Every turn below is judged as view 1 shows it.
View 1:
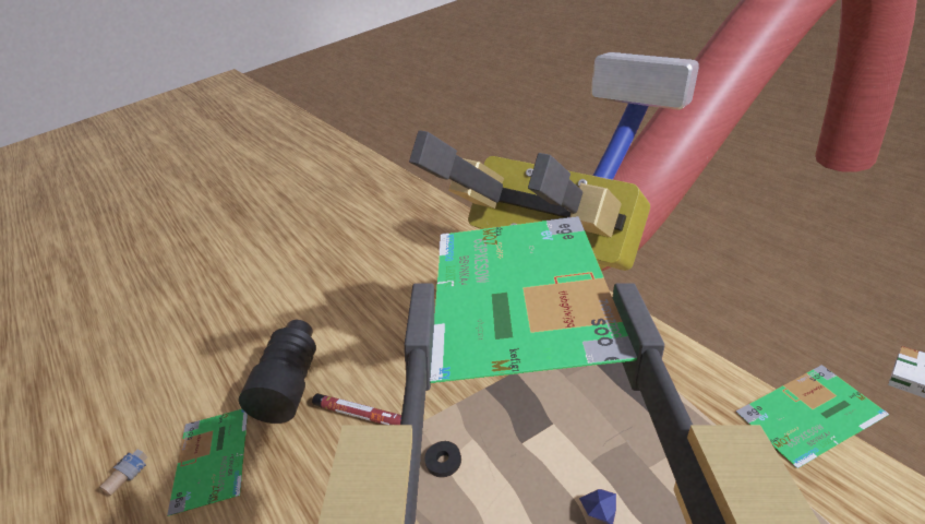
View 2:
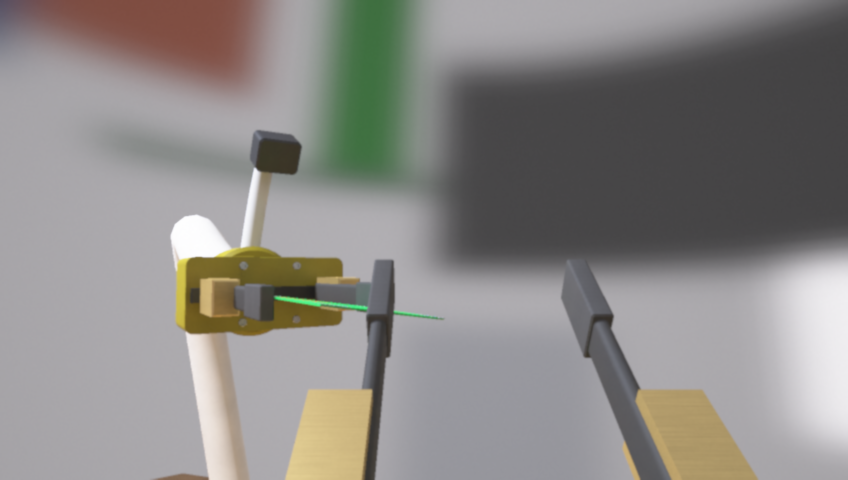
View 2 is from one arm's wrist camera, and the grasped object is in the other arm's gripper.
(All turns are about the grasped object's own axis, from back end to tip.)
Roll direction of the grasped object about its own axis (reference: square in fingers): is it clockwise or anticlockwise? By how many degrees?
8 degrees anticlockwise
